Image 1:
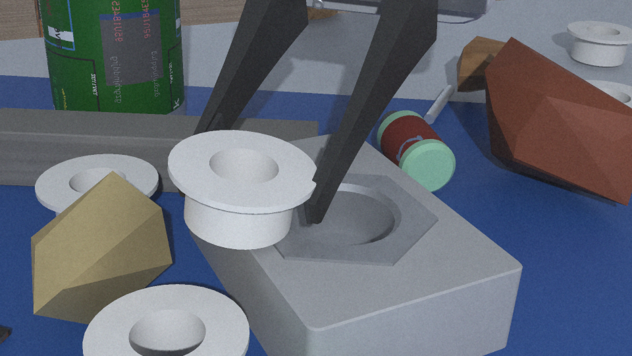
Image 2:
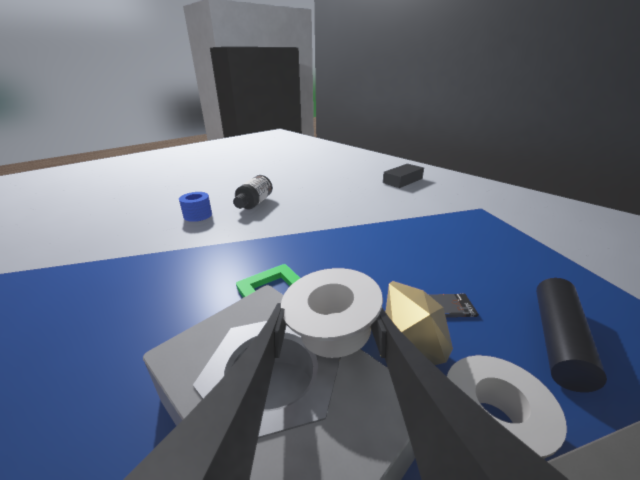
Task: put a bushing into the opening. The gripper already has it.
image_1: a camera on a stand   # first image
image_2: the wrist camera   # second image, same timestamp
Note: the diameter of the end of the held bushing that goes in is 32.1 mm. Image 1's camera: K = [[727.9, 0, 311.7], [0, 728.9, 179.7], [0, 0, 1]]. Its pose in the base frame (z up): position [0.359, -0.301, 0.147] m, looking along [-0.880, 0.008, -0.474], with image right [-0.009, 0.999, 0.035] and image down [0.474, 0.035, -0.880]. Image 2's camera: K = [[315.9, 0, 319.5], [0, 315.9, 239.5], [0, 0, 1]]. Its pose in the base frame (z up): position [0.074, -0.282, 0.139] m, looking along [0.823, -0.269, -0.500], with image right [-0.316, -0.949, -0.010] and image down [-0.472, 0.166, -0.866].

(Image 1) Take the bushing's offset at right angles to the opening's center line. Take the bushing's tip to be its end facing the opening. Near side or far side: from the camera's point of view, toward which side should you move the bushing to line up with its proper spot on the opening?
Far side

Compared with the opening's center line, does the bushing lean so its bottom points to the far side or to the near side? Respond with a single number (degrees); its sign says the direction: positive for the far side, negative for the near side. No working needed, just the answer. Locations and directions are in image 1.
2

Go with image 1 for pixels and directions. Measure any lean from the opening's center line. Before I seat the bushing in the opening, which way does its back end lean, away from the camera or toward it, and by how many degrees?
Toward the camera, by 2 degrees.

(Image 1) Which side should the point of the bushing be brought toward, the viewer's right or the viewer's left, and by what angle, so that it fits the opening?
The viewer's right, 7°
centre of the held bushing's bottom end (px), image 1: (237, 217)
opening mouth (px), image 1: (340, 211)
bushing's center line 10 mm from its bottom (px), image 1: (241, 189)
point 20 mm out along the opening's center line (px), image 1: (344, 154)
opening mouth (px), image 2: (271, 366)
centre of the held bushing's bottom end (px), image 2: (335, 328)
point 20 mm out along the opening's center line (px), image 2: (266, 331)
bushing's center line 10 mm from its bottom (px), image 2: (332, 312)
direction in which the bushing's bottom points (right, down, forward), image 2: [0.14, 0.86, 0.50]
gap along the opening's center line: 2.2 mm
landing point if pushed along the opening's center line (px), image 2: (335, 332)
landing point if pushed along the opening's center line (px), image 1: (237, 223)

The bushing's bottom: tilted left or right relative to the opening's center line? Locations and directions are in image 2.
right

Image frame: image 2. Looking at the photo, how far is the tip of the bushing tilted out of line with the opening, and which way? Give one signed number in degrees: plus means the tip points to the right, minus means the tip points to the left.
7°
